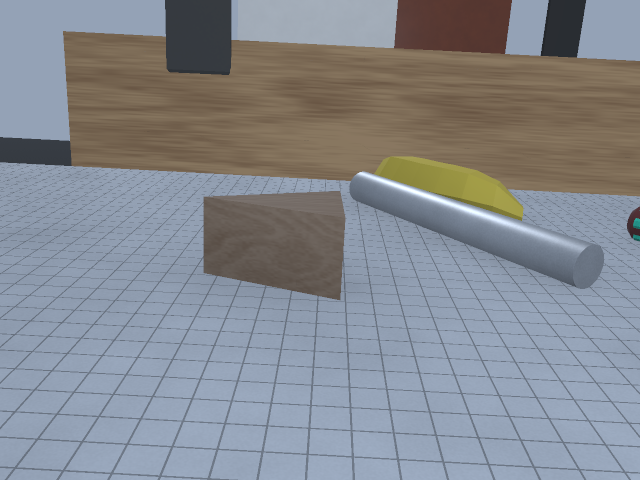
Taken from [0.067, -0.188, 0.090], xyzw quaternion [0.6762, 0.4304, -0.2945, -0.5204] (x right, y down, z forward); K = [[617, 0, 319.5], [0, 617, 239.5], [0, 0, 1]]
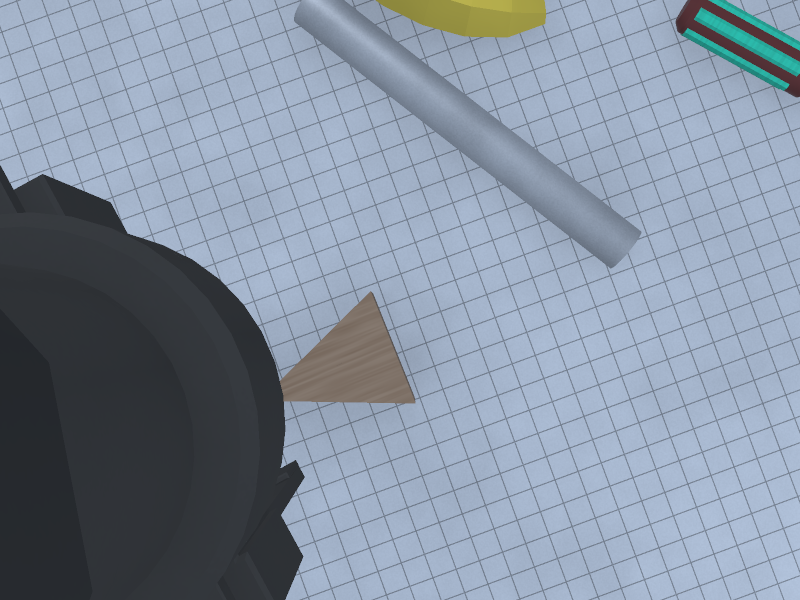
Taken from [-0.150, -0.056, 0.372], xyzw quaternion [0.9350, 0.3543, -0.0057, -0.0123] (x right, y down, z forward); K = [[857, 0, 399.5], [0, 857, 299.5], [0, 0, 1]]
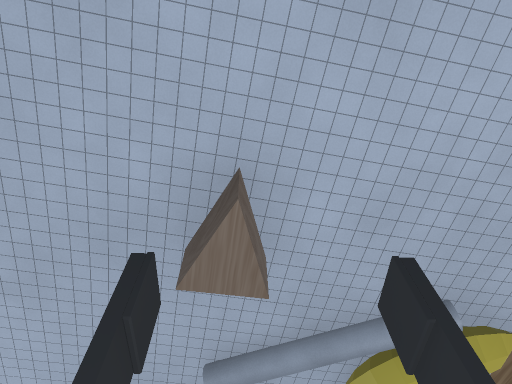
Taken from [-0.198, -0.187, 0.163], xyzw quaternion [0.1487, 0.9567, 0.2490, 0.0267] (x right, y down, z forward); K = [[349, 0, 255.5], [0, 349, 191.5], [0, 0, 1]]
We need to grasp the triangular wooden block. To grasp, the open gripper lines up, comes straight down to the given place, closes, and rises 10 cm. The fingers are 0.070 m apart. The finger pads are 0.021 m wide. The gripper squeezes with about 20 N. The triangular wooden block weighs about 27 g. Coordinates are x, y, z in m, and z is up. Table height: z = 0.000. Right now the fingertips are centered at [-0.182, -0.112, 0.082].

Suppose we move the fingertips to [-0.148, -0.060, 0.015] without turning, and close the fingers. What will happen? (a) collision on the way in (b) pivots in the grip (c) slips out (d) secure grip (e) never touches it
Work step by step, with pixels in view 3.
Open fingertips: [168, 275] and [293, 276]
Their height above the table: 0.015 m
Way in: clear.
The fingers overlap it by 0.018 m from their tips.
Width at the pads: 0.047 m
Once gripped, the pads press on it head-on.
Weight: about 27 g
Center of mass: [228, 245], 0.018 m horizontally from the middle of where it's gripped
The pads can hold that.
Answer: d

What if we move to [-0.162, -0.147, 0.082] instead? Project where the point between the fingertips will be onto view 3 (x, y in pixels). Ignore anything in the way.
[164, 204]

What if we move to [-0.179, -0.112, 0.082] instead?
[261, 282]

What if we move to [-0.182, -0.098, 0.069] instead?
[280, 282]

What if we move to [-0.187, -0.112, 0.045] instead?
[278, 212]

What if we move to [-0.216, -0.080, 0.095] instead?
[407, 356]
